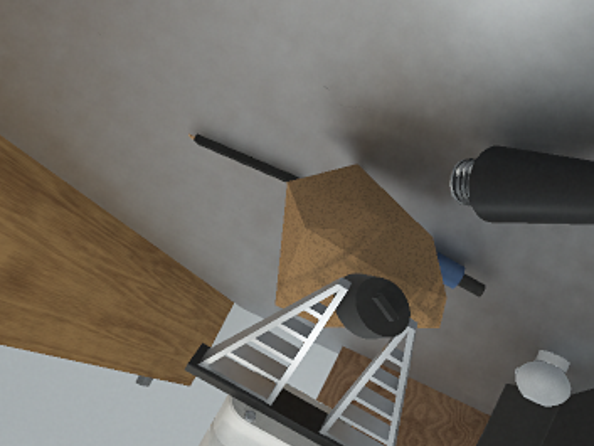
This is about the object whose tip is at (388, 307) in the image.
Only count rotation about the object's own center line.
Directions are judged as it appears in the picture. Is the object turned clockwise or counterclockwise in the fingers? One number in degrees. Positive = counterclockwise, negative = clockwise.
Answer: -22
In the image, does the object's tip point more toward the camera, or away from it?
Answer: toward
